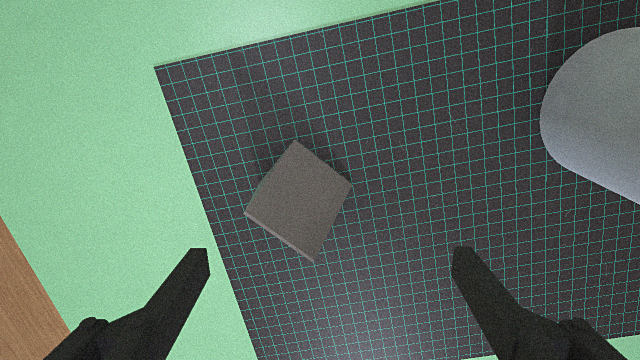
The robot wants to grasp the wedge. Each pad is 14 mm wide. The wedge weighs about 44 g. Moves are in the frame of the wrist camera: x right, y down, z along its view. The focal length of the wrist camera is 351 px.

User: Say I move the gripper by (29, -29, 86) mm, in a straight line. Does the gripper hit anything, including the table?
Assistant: Yes.

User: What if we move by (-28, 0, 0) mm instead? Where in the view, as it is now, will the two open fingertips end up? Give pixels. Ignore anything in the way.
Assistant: (146, 261) and (389, 261)

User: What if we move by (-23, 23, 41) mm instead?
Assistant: (189, 286) and (382, 286)

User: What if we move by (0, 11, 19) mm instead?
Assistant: (220, 275) and (437, 274)

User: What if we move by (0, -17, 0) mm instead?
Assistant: (208, 223) and (452, 222)

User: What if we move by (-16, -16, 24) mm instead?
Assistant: (191, 220) and (402, 219)

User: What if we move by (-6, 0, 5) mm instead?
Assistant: (198, 259) and (434, 258)

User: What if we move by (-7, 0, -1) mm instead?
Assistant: (192, 262) and (437, 261)

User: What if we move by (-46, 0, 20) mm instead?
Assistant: (129, 252) and (344, 251)
